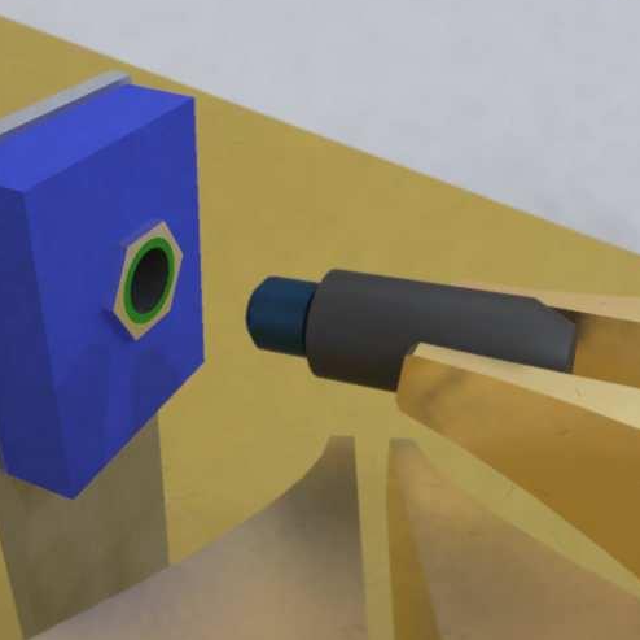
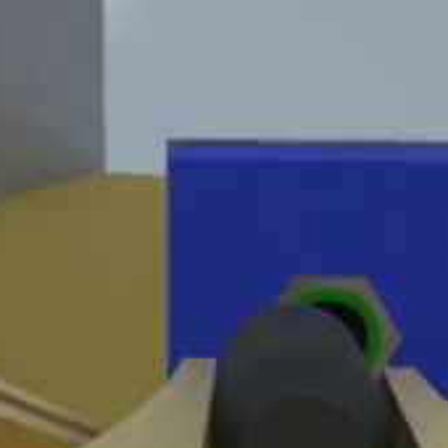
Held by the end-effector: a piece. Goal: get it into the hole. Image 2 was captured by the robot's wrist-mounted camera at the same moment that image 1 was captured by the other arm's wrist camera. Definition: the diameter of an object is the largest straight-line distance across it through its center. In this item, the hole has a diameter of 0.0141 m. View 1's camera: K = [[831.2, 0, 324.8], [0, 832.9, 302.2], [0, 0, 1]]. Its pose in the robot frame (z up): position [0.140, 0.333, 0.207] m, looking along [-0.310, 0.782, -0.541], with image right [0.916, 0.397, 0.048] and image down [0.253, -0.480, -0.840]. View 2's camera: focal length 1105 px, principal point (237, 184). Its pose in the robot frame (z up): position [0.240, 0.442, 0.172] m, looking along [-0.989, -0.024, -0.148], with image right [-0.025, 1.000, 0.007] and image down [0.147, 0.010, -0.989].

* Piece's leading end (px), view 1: (258, 311)
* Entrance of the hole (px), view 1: (150, 280)
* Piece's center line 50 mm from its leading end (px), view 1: (535, 359)
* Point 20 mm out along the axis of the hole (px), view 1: (237, 305)
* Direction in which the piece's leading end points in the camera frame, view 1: [-0.92, -0.15, 0.37]
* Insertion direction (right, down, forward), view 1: [-0.92, -0.25, 0.31]
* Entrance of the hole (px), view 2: (328, 339)
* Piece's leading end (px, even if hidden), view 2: (290, 356)
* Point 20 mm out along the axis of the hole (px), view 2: (336, 376)
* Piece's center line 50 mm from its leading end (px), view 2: (302, 445)
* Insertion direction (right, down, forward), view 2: [0.03, -0.15, 0.99]
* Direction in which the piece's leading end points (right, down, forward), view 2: [0.02, -0.03, 1.00]
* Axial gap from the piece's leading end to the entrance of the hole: 28 mm
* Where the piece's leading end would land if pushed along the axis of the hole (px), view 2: (286, 306)
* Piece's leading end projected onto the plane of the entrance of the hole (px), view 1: (126, 273)
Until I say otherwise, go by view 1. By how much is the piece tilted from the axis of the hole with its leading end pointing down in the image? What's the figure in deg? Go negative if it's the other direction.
+6
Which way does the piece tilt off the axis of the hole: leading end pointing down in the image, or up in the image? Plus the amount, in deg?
Down, 6 degrees
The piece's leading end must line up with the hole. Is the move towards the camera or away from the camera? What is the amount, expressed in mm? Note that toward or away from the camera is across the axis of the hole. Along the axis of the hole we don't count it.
Away, 9 mm
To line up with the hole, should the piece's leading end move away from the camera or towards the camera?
Away
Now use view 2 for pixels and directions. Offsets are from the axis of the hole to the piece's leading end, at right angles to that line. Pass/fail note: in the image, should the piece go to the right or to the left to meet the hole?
To the right
